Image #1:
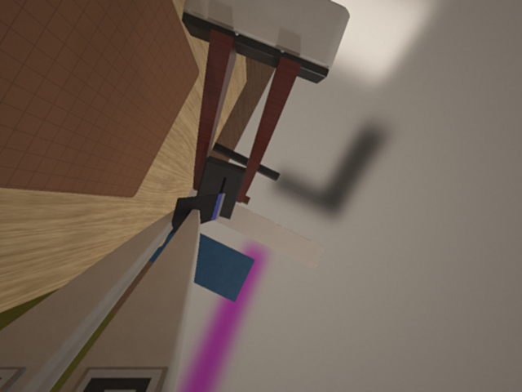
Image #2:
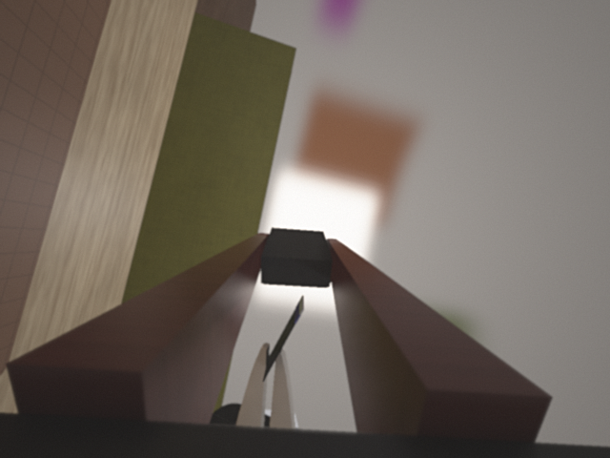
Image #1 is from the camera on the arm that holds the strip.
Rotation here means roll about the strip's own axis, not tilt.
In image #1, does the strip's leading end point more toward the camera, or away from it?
Away
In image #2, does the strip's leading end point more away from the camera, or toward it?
Toward
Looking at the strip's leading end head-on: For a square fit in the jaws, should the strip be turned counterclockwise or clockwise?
Clockwise
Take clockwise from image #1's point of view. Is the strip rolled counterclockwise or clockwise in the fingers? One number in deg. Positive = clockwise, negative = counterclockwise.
18
